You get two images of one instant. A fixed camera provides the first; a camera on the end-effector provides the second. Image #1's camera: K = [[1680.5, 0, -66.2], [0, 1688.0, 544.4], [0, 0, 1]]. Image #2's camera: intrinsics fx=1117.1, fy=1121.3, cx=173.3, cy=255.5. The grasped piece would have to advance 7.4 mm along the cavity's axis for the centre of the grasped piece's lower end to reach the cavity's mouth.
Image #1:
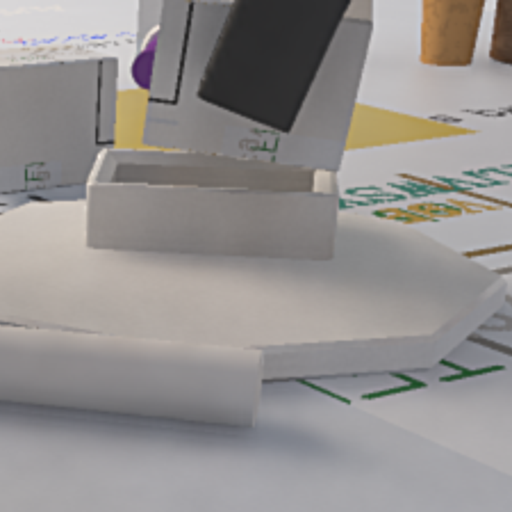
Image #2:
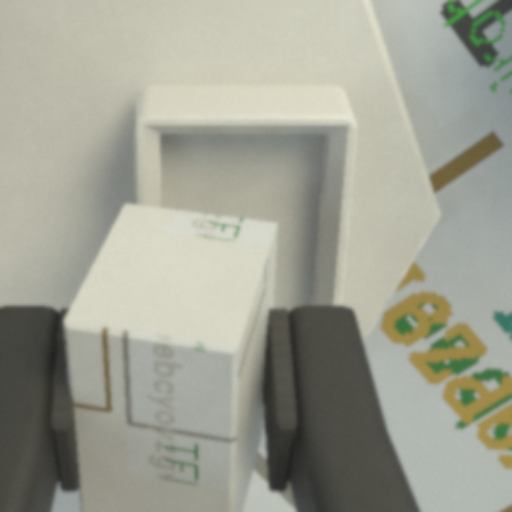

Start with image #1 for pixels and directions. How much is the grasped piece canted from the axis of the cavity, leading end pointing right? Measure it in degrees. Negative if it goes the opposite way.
-6
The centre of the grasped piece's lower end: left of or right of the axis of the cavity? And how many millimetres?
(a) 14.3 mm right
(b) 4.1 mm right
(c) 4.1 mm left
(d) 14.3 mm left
b
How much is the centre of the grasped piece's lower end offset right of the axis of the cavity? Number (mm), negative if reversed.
4.1
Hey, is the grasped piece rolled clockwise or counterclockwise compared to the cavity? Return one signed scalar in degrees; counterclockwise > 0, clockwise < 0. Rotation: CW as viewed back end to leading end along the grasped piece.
0
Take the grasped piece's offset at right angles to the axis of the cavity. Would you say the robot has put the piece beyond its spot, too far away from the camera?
No
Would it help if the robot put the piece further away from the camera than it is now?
Yes
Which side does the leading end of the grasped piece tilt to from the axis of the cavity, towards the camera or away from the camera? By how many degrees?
away, 14°
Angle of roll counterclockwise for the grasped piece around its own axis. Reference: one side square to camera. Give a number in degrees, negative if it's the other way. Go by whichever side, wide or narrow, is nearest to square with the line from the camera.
2
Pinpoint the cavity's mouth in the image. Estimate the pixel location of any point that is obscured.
(214, 169)
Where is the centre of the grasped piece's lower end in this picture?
(242, 133)
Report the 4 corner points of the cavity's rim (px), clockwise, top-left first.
(117, 151), (316, 160), (319, 189), (107, 179)
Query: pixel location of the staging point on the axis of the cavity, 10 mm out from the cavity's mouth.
(218, 109)
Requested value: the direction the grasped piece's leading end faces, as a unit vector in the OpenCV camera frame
[-0.06, 0.76, 0.64]
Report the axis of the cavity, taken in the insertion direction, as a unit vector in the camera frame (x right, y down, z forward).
[0.00, 0.91, 0.42]
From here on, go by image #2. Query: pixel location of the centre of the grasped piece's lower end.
(201, 311)
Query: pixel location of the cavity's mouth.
(241, 256)
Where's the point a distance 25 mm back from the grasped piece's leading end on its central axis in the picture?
(152, 443)
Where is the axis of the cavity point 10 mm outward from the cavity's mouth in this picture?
(245, 294)
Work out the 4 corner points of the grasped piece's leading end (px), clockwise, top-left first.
(130, 205), (274, 223), (265, 407), (137, 386)
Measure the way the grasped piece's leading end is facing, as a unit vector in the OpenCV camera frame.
[0.24, -0.57, 0.79]
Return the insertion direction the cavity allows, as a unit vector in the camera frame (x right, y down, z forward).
[0.00, -0.50, 0.87]
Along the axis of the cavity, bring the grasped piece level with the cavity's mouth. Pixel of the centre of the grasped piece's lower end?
(199, 282)
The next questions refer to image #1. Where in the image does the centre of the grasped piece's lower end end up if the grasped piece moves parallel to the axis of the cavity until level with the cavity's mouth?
(238, 178)
